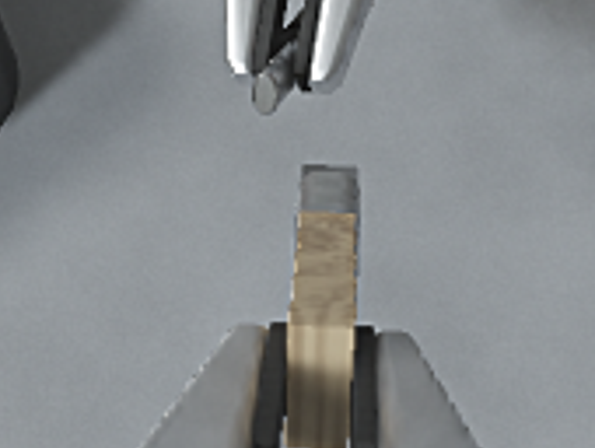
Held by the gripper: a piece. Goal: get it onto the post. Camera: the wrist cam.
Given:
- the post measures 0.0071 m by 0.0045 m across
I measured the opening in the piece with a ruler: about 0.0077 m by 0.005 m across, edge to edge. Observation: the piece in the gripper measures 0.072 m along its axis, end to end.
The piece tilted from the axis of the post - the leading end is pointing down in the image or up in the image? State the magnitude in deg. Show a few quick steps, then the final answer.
Leading end at (328, 201)
50 mm back along its center line: (322, 316)
If it were straight, that would be at (252, 336)
The difference has a component of 22.4 px up in the image
At about 7.2 px/mm, that's 22.4 / 7.2 = 3.1 mm
Its back end leans asin(3.1 / 50) = 4° that way, so its leading end points down in the image
So: 4 deg down
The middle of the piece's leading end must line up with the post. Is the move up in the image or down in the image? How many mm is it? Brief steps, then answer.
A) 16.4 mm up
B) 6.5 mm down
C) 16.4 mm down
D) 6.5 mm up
Leading end at (328, 201), post at (265, 95)
Gap along the axis ≈ 1.3 mm
Pushed straight on, it lands at (330, 198)
Its miss has a component of 99.5 px down in the image
Scale that way ≈ 6.07 px/mm
Offset = 99.5 / 6.07 = 16.4 mm
So: A
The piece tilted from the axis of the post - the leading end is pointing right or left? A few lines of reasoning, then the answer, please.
Leading end at (328, 201)
50 mm back along its center line: (322, 316)
If it were straight, that would be at (252, 336)
The difference has a component of 69.4 px right
At about 7.8 px/mm, that's 69.4 / 7.8 = 8.9 mm
Its back end leans asin(8.9 / 50) = 10° that way, so its leading end points left
So: Left
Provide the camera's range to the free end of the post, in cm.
22.6 cm
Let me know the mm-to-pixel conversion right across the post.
6.3
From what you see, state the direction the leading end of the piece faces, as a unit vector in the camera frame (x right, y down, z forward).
[0.00, -0.32, 0.95]
